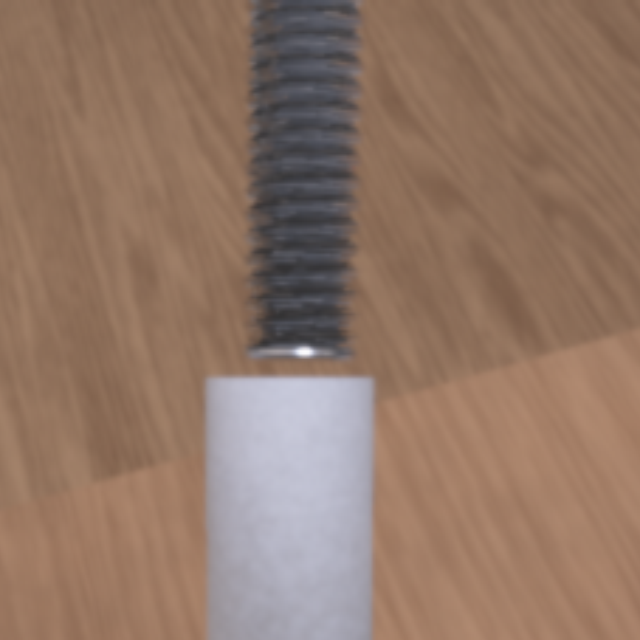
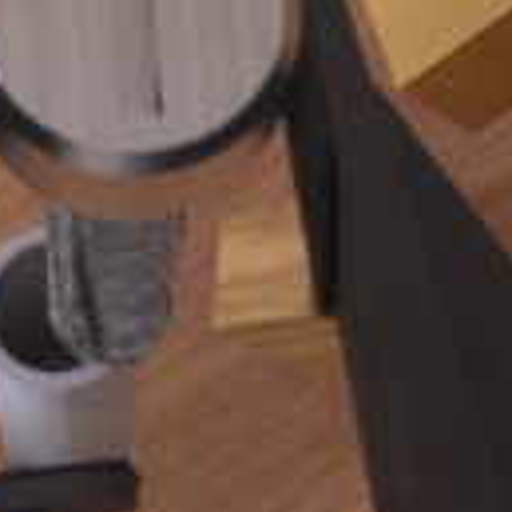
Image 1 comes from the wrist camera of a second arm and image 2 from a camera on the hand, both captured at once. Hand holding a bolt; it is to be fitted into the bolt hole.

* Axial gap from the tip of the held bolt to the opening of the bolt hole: 1.4 mm
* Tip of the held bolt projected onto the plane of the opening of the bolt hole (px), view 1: [300, 377]
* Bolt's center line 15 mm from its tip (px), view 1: [303, 173]
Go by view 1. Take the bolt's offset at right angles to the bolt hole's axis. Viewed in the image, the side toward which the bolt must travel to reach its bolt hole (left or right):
Left
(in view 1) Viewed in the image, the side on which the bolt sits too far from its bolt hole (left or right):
Right
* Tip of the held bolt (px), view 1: [300, 360]
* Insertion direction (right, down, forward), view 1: [0.00, 0.98, 0.18]
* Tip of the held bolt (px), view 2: [110, 308]
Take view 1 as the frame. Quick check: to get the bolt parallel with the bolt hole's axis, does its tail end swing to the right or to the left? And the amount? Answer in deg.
Left, 1 degree
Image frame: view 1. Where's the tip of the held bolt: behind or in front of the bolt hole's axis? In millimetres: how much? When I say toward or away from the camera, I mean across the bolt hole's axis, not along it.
Behind, 4.5 mm
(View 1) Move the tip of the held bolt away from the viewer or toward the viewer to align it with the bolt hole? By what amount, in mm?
Toward, 4.5 mm
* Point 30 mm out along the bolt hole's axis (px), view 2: [38, 185]
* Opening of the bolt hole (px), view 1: [289, 377]
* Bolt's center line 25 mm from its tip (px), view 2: [116, 213]
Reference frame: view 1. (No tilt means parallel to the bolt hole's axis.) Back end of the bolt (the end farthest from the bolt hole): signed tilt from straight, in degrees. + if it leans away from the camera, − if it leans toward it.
2°
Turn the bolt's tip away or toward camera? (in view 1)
away
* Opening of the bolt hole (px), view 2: [54, 306]
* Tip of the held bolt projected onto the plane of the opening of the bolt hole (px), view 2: [110, 313]
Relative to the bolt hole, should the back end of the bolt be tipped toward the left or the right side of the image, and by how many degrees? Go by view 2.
Toward the left side, 2 degrees
